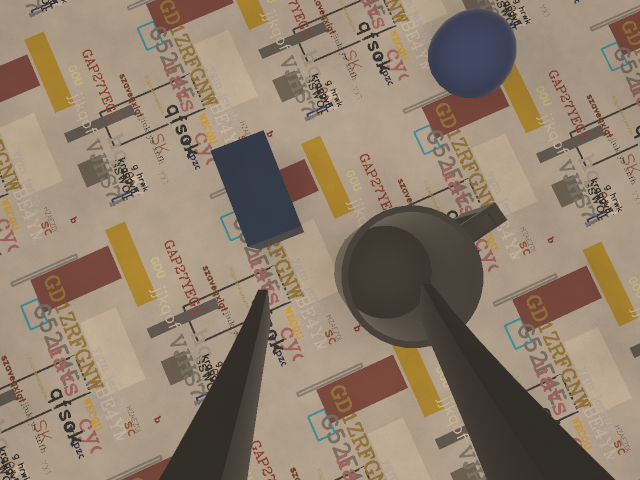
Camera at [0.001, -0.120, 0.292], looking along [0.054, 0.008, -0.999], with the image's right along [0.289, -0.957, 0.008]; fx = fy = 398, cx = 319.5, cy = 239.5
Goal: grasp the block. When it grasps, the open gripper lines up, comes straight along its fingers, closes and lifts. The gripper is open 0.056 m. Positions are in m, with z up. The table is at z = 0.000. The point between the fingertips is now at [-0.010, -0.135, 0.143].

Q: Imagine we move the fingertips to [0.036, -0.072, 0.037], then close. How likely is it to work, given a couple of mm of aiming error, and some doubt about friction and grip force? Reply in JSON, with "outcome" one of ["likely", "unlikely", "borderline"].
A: {"outcome": "likely"}

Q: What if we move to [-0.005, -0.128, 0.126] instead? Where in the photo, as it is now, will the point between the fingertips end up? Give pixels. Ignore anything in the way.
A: [331, 282]

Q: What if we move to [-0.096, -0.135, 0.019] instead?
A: [295, 405]
